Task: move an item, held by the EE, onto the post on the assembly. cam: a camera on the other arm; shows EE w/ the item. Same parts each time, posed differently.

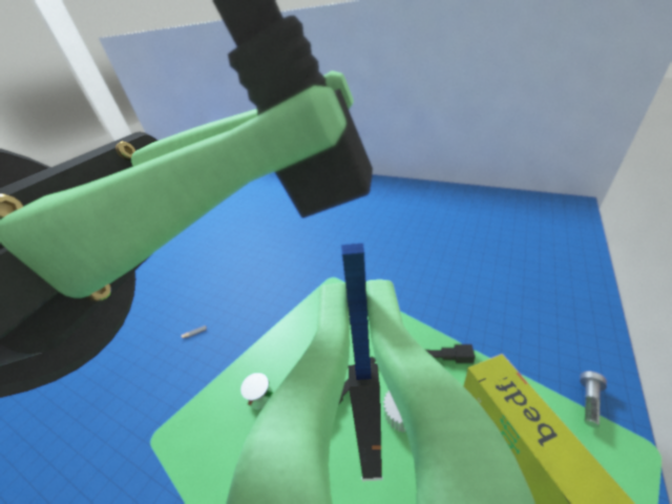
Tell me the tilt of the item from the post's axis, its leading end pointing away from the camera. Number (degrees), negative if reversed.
-7
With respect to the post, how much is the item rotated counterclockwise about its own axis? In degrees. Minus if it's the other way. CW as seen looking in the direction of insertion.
-8
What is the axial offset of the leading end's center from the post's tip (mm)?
13.0 mm

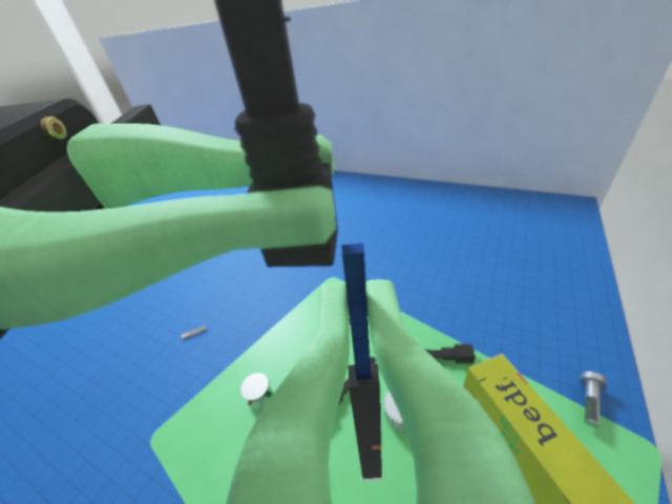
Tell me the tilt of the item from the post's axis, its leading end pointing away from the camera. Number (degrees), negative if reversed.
3
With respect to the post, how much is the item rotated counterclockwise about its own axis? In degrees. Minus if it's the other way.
-5
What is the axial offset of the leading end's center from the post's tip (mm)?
0.8 mm

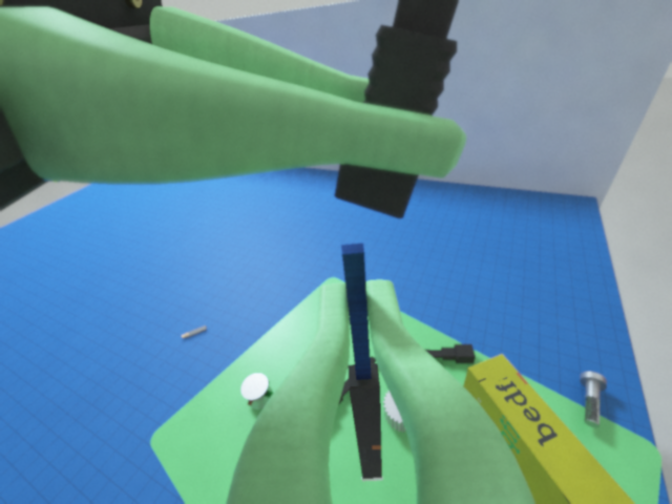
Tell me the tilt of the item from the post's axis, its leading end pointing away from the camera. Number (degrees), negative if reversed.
-2
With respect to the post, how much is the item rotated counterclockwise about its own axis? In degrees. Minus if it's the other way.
-21
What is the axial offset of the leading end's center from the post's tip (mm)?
10.0 mm
